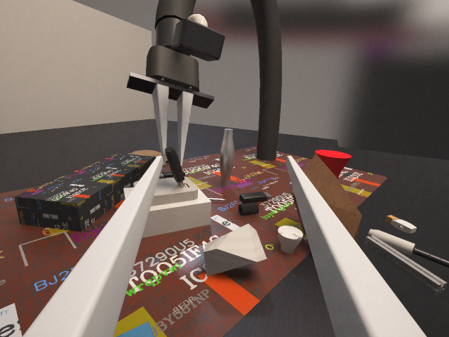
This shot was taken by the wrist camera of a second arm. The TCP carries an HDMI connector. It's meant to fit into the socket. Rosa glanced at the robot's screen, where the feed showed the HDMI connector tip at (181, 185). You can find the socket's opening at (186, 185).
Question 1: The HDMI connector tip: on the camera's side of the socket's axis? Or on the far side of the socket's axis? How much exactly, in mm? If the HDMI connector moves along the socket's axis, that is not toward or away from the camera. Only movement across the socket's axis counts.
Hard to tell from this view: somewhere between 11.0 mm to the camera's side and 2.0 mm to the far side. A closer look or another angle would help.

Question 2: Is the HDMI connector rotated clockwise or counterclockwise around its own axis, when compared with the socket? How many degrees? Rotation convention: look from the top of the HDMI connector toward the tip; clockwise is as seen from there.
Can't tell exactly from this view: probably between 25° clockwise and 13° counterclockwise. A closer look or another angle would help.

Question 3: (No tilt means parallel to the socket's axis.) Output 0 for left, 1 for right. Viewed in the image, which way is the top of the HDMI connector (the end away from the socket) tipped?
0

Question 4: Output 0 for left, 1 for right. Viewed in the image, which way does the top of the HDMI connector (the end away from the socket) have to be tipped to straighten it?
1

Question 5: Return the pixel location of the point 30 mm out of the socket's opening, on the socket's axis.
(186, 160)

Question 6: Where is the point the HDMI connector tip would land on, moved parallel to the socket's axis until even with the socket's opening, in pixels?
(181, 186)
